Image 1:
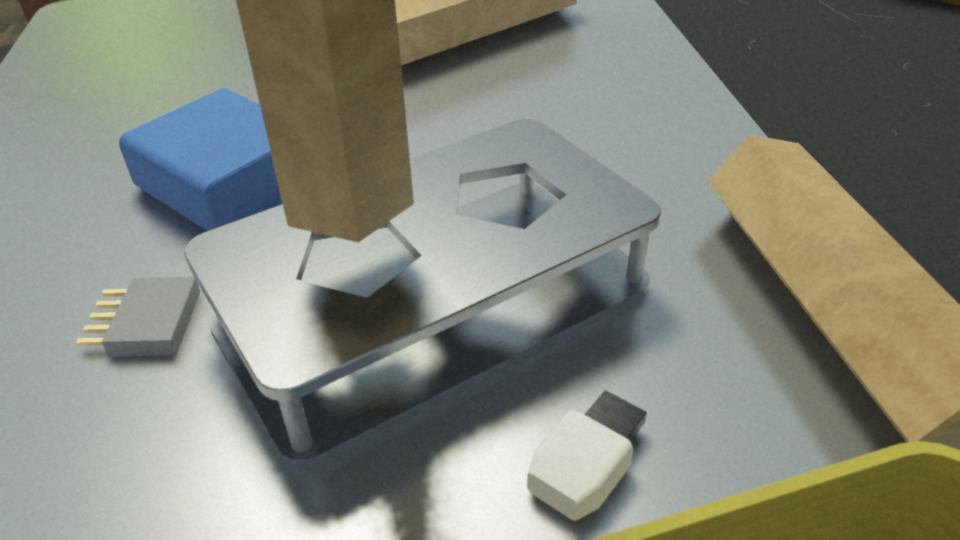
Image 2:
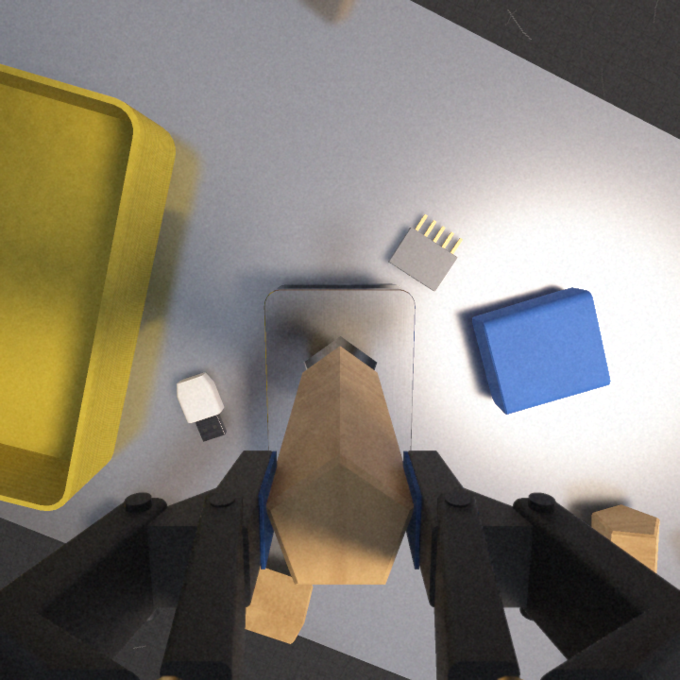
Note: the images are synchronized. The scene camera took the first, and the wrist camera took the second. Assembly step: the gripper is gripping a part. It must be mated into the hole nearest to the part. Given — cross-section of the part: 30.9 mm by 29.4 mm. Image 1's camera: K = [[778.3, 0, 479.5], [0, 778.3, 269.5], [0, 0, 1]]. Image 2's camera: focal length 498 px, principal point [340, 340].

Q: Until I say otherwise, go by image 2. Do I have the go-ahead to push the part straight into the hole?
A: Yes. It's lined up and straight, so slide it straight in.
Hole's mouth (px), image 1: [356, 254]
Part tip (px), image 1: [349, 207]
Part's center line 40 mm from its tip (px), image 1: [325, 56]
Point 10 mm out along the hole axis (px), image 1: [351, 224]
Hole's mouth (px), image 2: [340, 374]
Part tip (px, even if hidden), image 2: [340, 383]
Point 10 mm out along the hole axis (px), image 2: [340, 380]
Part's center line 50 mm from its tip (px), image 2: [340, 427]
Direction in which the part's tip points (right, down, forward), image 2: [0.00, -0.19, 0.98]
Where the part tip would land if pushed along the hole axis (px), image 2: [340, 373]
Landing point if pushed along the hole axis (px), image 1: [357, 255]
